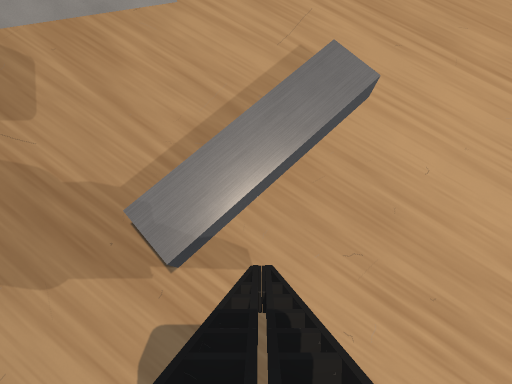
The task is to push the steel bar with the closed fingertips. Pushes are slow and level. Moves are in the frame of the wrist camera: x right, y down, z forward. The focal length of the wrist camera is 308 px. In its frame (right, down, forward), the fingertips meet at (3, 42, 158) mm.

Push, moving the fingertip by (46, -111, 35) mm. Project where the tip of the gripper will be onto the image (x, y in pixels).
(333, 81)

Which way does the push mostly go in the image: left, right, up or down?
up

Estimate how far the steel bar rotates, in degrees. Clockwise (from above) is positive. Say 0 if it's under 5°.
-13
